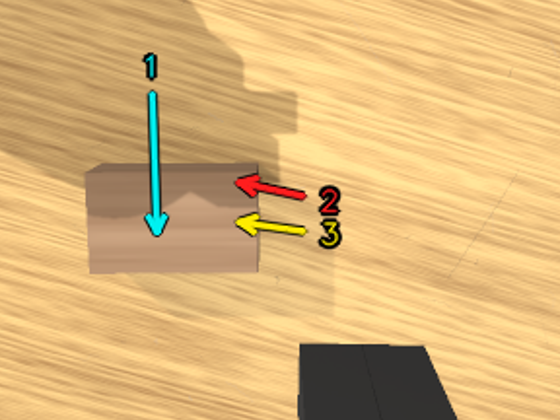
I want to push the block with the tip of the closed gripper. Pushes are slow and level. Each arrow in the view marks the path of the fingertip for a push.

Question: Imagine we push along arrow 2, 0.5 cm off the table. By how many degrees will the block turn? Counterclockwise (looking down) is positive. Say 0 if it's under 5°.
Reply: 6
